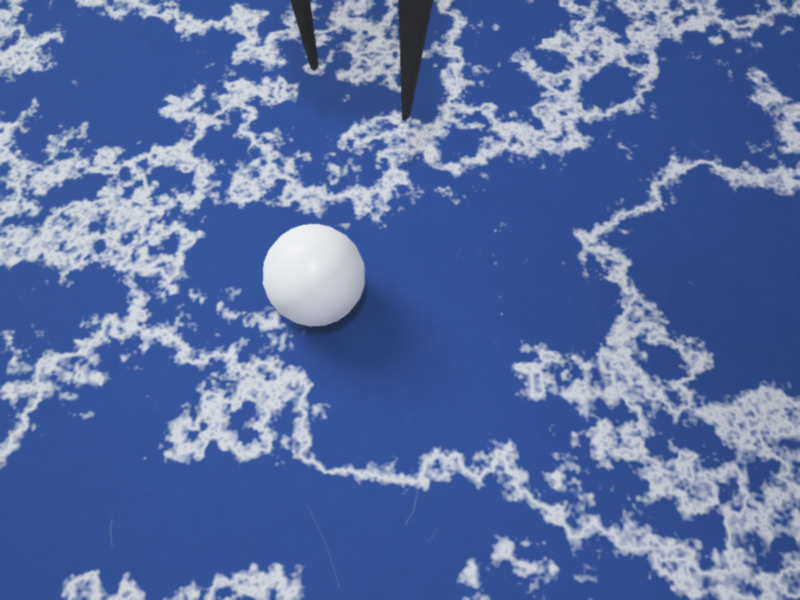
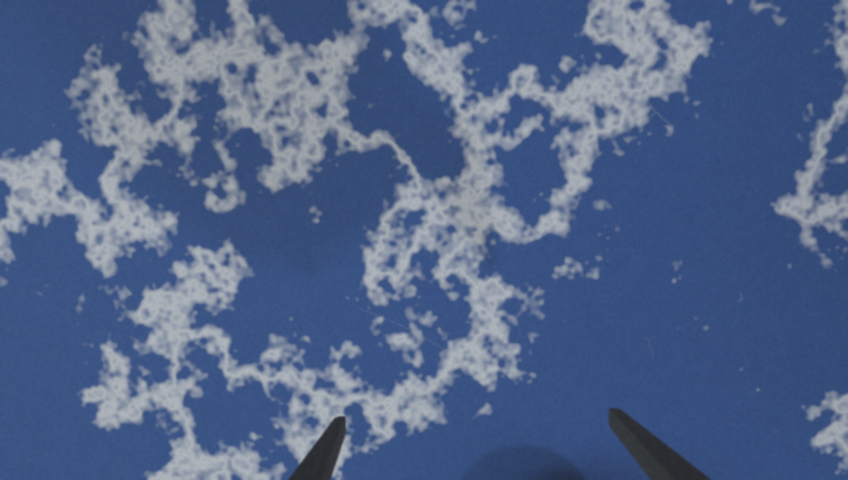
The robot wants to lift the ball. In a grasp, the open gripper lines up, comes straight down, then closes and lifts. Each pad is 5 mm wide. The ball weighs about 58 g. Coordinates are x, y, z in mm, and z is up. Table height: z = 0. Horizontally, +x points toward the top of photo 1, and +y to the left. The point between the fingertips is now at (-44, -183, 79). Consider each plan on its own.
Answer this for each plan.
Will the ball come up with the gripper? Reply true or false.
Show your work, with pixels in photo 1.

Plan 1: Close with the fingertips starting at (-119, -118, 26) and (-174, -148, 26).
Open fingertips: (248, 256) and (293, 343)
Their height above the table: 26 mm
Way in: clear.
The fingers overlap it by 15 mm from their tips.
They meet a corner or a slope.
That's too steep for friction to hold.
Answer: false

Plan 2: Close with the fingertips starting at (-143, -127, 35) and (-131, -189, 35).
Open fingertips: (256, 285) and (369, 267)
Their height above the table: 35 mm
Way in: clear.
The fingers overlap it by 22 mm from their tips.
Width at the pads: 54 mm
Once gripped, the pads press on it about 15° from head-on.
Weight: about 58 g
Center of mass: (314, 275), 5 mm horizontally from the middle of where it's gripped
The pads can hold that.
Answer: true
